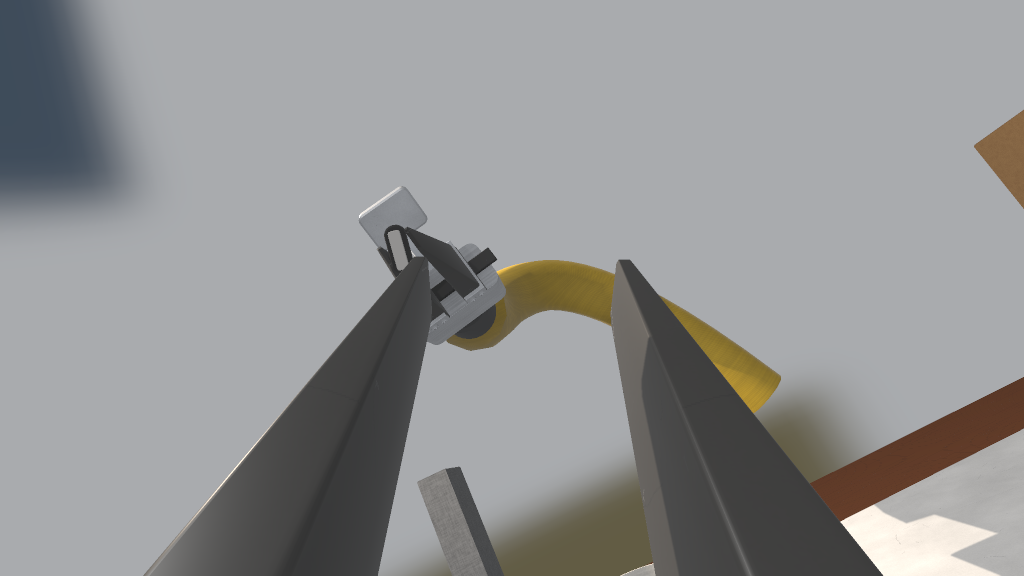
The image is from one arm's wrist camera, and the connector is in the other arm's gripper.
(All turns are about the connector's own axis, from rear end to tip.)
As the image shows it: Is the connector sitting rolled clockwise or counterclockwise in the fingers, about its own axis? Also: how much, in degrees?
clockwise, 22°
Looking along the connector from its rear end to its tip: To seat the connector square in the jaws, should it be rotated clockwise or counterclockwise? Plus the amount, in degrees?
clockwise, 22°
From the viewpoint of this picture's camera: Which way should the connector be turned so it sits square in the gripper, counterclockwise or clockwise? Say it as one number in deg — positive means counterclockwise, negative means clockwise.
+22
